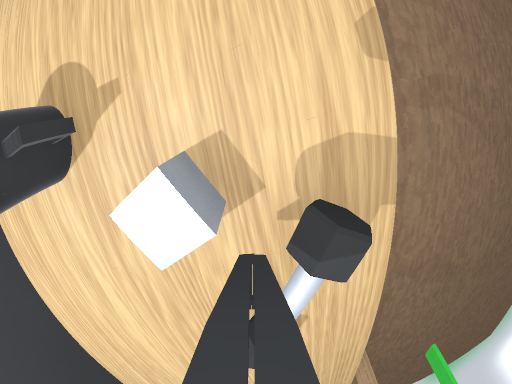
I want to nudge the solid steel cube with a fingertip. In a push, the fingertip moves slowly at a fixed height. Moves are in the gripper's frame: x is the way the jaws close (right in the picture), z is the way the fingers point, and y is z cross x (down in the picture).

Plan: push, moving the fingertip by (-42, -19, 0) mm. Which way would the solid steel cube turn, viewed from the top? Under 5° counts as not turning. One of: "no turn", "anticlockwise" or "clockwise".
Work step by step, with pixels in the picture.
The push goes from (252, 257) to (182, 229).
In the picture, it goes mostly left.
The center of mass is at (171, 208). Projected to the push's height, it's at (162, 219).
The push's line passes through the center of mass.
Pushing left, through the center of mass, slides it with almost no turn.
Answer: no turn
